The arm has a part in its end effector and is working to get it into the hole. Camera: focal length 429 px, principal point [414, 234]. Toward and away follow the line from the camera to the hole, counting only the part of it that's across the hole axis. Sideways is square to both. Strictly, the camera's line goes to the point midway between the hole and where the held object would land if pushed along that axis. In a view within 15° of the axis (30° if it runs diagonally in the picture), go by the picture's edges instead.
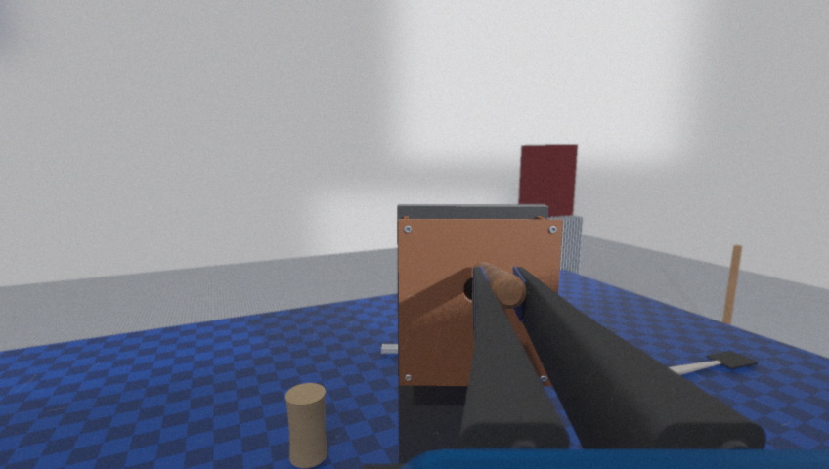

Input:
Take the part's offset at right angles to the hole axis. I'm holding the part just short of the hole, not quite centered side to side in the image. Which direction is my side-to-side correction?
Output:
Leftward.
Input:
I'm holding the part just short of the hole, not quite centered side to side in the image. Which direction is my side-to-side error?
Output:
Rightward.
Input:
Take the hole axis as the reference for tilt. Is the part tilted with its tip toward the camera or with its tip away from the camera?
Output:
It's tilted 11° with its tip away from the camera.
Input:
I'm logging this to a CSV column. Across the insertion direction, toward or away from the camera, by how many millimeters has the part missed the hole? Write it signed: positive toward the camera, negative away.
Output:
11.1
